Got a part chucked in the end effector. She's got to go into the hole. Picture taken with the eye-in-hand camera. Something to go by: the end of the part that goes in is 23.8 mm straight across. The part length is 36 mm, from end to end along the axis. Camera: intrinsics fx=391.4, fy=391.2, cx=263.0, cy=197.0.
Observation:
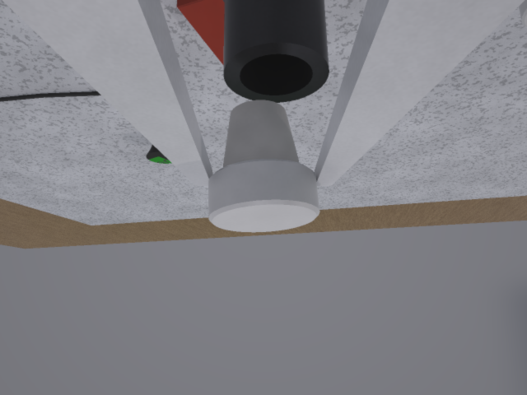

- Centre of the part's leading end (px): (258, 115)
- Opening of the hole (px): (276, 76)
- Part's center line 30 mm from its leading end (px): (263, 202)
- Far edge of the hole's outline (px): (275, 95)
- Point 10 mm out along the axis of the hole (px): (276, 103)
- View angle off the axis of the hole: 57 deg
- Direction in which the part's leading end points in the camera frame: [-0.06, -0.95, 0.31]
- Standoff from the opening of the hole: 12.4 mm
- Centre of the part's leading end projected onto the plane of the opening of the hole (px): (257, 82)
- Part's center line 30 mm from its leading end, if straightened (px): (259, 203)
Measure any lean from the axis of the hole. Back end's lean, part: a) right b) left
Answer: a
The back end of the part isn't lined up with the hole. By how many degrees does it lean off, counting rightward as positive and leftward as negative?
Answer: +2°
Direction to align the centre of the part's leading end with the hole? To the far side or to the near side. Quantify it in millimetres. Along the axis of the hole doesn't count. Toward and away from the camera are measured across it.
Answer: Near side, 3.0 mm
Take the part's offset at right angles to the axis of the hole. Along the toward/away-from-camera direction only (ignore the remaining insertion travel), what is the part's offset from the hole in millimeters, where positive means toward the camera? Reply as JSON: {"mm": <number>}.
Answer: {"mm": -3.0}
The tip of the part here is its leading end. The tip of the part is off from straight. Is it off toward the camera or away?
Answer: away
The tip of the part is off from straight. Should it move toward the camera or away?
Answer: toward
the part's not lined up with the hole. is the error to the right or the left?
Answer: to the left
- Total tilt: 4 deg
